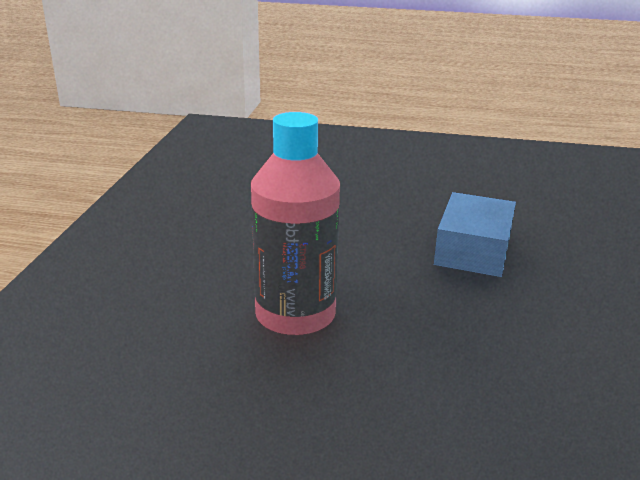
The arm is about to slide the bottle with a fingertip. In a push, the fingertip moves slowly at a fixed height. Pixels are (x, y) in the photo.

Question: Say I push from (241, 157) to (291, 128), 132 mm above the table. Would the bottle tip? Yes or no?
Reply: Yes
